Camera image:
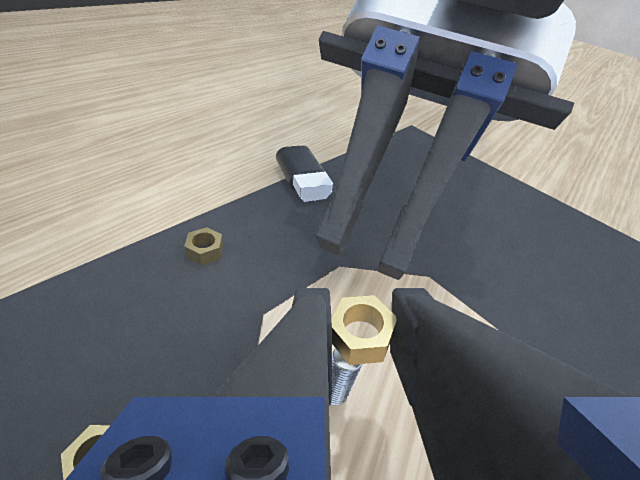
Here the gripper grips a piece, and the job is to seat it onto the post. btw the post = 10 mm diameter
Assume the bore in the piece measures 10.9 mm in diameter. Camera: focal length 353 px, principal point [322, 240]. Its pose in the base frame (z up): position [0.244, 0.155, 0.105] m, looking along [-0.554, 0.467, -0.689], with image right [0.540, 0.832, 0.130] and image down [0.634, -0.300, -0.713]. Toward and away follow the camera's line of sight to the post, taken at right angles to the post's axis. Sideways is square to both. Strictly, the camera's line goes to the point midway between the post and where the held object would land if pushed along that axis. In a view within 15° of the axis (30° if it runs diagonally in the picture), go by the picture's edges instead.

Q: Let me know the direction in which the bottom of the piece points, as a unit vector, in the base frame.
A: [0.08, 0.10, -0.99]
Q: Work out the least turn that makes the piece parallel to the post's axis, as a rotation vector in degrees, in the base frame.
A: [-6, 5, 0]
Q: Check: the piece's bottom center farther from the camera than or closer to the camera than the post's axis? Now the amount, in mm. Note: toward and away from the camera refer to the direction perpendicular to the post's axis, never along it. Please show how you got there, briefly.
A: Bottom at [361, 337], post at [348, 355]
Gap along the axis ≈ 11.9 mm
Pushed straight on, it lands at [353, 358]
Its miss has a component of 0.6 px closer to the camera
Scale that way ≈ 2.92 px/mm
Offset = 0.6 / 2.92 = 0.2 mm
Final answer: 0.2 mm closer
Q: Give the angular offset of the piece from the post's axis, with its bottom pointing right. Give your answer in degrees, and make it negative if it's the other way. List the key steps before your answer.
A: Bottom at [361, 337]
10 mm back along its center line: [363, 317]
If it were straight, that would be at [368, 317]
The difference has a component of 4.8 px left
At about 3.86 px/mm, that's 4.8 / 3.86 = 1.2 mm
Its rear end leans asin(1.2 / 10) = 7° that way, so its bottom points right
Final answer: 7
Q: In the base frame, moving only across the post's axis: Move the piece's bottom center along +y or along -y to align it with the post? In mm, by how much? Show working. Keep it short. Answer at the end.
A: Move right ≈ -1.6 mm, along [0.82, 0.57, 0.00]
Move farther from the camera ≈ 0.2 mm, along [-0.57, 0.82, 0.00]
y: -1.6 × 0.57 + 0.2 × 0.82 = -0.7 mm
Final answer: 0.7 mm -y
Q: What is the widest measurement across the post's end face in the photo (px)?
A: 32
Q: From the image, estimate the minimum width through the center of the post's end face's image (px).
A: 28
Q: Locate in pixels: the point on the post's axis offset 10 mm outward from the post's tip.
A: [354, 338]
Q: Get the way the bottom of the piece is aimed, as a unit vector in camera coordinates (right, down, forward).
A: [0.00, 0.73, 0.69]
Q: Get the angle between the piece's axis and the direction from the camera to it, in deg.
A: 32
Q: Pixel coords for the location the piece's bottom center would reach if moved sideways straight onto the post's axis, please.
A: [356, 334]
